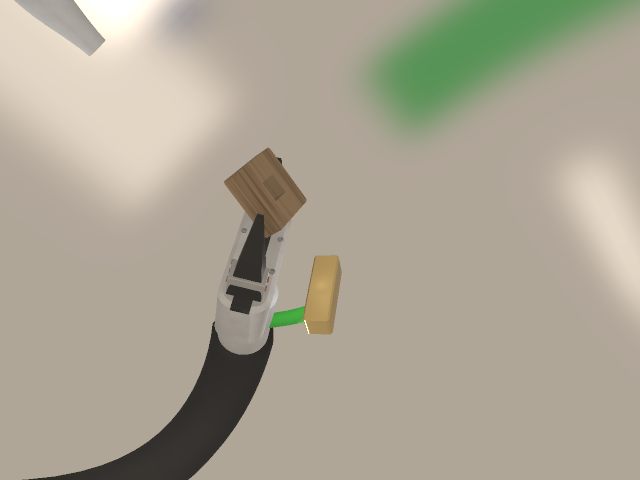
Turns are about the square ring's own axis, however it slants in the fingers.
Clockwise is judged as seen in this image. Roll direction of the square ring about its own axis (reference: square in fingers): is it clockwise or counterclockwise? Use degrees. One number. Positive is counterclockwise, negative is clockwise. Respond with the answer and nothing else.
-20
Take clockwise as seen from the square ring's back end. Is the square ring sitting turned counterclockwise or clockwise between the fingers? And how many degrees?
20° counterclockwise
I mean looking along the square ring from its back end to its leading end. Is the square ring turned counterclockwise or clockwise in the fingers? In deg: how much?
20° counterclockwise
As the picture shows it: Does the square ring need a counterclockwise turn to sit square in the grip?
yes
